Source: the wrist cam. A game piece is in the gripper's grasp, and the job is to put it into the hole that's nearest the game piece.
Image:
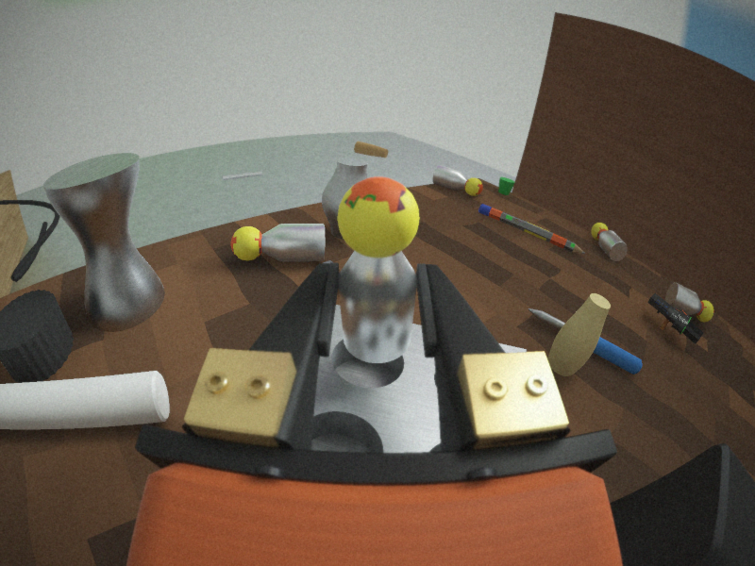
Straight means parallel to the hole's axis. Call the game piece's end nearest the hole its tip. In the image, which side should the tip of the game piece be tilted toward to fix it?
Left
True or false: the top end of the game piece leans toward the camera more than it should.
True
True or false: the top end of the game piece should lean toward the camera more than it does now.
False
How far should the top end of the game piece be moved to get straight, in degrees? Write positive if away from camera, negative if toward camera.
+7°
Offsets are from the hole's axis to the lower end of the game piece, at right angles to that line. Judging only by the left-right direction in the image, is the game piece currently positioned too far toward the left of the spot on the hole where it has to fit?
No
